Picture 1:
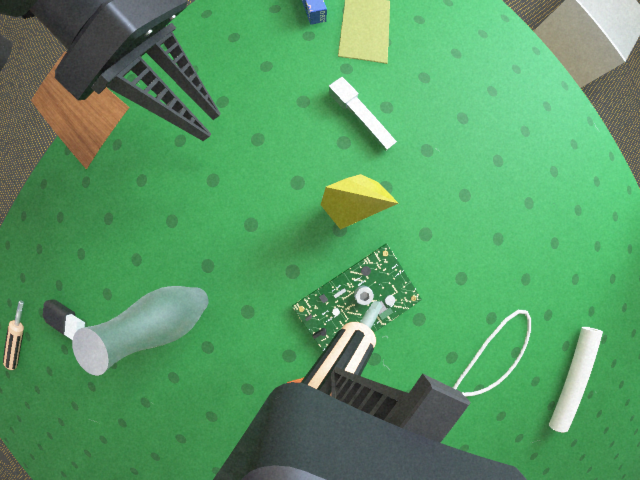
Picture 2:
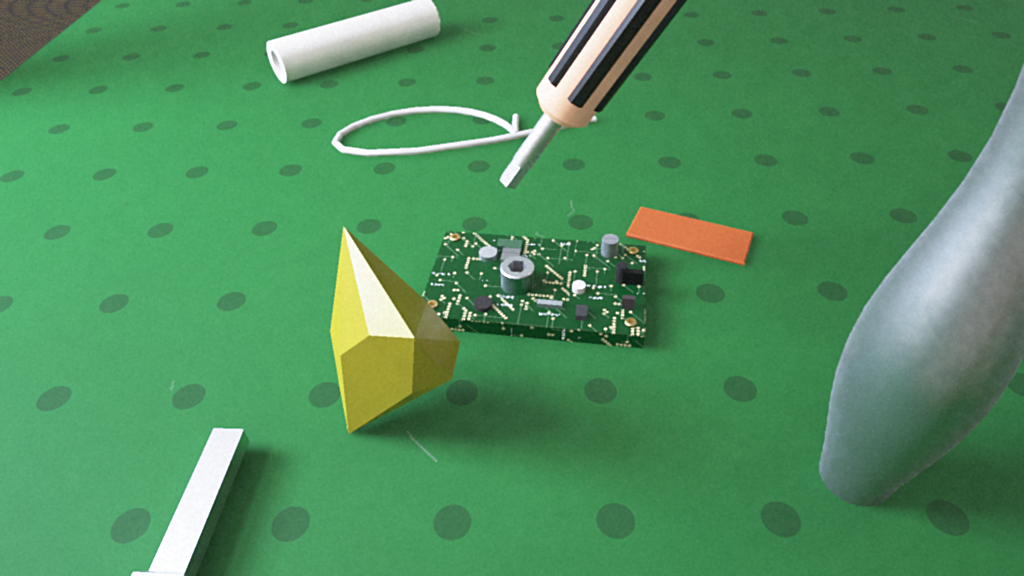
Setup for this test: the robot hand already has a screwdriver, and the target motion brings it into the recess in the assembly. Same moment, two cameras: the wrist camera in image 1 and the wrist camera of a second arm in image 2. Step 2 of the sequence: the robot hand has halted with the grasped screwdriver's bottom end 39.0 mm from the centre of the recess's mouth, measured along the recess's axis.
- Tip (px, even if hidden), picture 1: (376, 305)
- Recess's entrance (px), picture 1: (364, 296)
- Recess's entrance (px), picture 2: (517, 266)
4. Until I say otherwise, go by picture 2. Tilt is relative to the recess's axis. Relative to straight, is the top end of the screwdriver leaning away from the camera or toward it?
It leans 4 degrees toward the camera.
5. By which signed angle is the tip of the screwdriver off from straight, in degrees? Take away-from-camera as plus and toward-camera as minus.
+4°
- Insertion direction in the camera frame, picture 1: [0.00, 0.00, 1.00]
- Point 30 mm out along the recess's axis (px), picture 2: (515, 204)
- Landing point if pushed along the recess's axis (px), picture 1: (367, 294)
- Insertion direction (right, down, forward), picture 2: [0.03, 0.73, 0.68]
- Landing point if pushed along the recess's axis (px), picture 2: (510, 265)
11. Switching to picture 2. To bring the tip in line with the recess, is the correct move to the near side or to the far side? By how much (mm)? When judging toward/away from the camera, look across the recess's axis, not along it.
Near side, 0.5 mm
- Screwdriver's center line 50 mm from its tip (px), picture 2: (588, 70)
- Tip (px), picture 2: (507, 182)
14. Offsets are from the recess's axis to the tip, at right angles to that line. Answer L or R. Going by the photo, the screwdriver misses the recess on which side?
L
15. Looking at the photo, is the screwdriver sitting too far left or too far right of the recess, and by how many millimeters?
Too far left, 2.5 mm
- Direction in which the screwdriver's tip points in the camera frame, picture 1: [0.43, -0.31, 0.85]
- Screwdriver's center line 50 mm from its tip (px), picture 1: (348, 353)
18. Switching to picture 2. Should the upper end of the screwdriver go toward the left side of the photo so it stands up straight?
Yes
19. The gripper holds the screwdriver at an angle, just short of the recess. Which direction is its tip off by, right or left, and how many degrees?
Left, 32 degrees
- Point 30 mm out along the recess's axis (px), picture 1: (371, 304)
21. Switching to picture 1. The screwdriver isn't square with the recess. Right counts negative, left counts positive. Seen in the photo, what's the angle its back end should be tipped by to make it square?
-25°
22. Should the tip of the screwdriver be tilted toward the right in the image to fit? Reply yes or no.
no
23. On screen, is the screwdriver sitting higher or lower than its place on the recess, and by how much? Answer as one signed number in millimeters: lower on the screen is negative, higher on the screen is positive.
+1.3 mm
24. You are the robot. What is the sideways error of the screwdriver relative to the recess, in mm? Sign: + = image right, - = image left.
+2.2 mm
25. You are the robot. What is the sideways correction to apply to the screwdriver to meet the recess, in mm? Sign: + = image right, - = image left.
-2.2 mm
